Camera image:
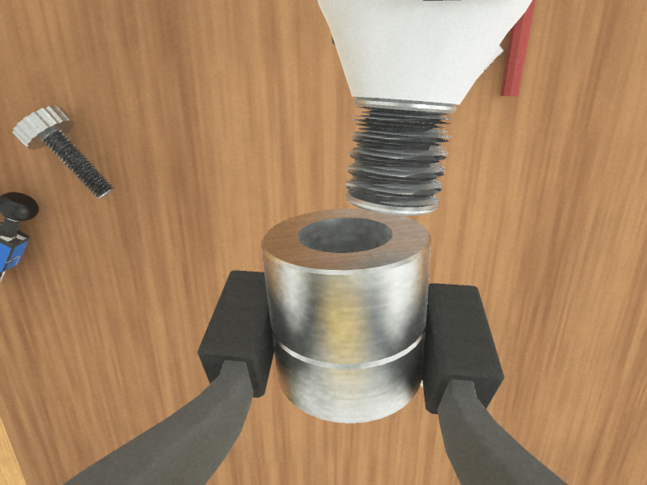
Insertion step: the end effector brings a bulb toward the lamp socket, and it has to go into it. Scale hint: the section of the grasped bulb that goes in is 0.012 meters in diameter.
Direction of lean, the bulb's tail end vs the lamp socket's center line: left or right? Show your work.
Leading end at (390,202)
20 mm back along its center line: (415,20)
If it were straight, that would be at (393,18)
The difference has a component of 22.7 px right
At about 9.69 px/mm, that's 22.7 / 9.69 = 2.3 mm
Its tail end leans asin(2.3 / 20) = 7° that way, so its leading end points left
=> right

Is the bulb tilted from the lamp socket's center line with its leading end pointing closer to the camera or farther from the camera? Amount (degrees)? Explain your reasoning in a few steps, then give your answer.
Leading end at (390,202)
20 mm back along its center line: (415,20)
If it were straight, that would be at (393,18)
The difference has a component of 1.5 px farther from the camera
At about 1.79 px/mm, that's 1.5 / 1.79 = 0.8 mm
Its tail end leans asin(0.8 / 20) = 2° that way, so its leading end points closer to the camera
=> closer, 2°
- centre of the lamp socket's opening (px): (344,233)
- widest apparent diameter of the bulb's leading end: 93 px
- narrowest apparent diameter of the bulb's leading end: 23 px
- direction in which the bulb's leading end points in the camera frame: [-0.07, 0.93, 0.36]
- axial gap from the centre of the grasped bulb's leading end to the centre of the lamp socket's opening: 5.4 mm
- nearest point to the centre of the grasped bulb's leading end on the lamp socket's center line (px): (343,196)
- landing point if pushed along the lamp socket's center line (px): (389,242)
